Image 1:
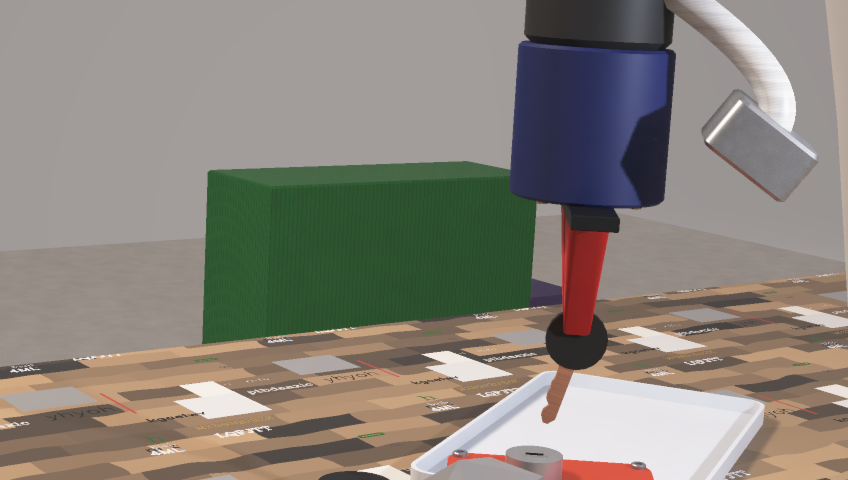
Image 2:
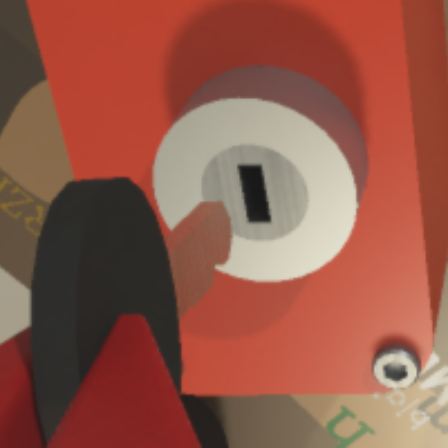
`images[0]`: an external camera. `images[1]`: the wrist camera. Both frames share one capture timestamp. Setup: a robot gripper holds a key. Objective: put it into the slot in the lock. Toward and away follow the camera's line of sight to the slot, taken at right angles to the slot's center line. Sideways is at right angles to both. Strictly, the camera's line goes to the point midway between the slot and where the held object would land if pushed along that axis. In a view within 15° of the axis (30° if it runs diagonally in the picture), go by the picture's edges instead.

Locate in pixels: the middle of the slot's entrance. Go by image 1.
(534, 454)
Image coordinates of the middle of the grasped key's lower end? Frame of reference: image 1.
(544, 422)
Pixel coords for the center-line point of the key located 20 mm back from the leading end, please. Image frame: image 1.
(560, 381)
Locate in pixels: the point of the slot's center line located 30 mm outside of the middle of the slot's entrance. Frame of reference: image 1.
(539, 387)
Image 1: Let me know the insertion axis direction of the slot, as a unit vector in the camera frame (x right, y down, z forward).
[-0.06, 0.98, 0.17]
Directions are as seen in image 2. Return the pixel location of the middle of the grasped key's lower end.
(221, 227)
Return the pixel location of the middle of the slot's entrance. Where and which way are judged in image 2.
(254, 193)
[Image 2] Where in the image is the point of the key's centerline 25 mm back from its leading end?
(163, 291)
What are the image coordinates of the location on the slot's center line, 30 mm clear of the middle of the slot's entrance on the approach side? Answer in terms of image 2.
(191, 332)
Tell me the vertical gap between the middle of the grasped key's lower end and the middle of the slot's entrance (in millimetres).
14.6
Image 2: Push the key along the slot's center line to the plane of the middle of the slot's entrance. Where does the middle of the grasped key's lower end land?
(250, 167)
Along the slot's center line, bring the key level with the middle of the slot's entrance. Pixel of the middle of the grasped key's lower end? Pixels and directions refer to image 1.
(542, 454)
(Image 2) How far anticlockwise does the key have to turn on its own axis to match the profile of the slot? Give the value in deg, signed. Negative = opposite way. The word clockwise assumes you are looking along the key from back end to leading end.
-1
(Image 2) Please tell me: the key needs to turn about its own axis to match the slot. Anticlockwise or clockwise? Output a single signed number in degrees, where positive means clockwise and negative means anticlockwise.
+1
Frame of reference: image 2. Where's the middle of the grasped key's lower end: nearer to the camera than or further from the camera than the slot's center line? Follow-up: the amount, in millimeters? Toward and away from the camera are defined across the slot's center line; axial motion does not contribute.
3.1 mm nearer
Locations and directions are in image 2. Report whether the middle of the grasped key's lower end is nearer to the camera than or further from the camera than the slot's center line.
Nearer
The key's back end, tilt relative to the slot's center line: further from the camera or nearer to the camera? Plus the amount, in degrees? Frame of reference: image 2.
15 deg nearer
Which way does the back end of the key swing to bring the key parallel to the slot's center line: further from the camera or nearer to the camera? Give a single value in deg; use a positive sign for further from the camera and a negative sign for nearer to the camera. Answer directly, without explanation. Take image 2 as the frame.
+15
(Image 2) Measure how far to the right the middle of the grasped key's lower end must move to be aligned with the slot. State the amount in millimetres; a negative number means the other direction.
+1.8
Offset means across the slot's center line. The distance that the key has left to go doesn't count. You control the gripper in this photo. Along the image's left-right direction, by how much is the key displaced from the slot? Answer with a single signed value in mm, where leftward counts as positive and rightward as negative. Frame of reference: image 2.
+1.8 mm
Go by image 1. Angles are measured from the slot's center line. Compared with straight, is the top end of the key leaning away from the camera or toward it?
Toward
